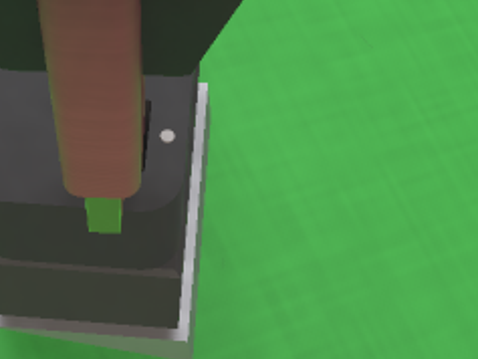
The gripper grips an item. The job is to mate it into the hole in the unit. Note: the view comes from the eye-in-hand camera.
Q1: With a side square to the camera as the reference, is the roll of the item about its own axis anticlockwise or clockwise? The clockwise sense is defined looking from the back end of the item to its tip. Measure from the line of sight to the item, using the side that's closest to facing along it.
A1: clockwise
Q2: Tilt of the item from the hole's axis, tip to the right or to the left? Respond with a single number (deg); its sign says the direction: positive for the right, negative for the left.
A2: -0.8
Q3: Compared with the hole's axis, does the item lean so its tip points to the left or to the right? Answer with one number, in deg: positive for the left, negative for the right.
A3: 0.8
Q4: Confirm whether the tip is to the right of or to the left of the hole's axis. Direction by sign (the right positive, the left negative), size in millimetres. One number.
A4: -3.9
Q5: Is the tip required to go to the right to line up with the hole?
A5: yes
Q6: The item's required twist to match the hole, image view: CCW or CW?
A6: CW
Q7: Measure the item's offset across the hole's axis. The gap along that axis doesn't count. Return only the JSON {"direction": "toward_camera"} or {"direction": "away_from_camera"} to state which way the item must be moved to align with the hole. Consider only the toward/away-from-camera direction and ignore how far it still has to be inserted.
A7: {"direction": "away_from_camera"}
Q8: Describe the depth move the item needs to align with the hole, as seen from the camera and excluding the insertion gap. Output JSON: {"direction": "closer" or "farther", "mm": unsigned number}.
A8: {"direction": "farther", "mm": 11.2}
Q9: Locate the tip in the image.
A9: [107, 194]
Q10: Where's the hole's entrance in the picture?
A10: [131, 134]
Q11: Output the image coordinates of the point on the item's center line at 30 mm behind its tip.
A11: [98, 62]
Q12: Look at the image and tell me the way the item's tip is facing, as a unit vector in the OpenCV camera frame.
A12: [-0.02, 0.43, 0.90]
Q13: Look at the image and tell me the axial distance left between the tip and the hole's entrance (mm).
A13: 2.4 mm
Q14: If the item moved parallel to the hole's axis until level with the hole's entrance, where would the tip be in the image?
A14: [108, 203]
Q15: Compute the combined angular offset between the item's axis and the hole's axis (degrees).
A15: 0.9°
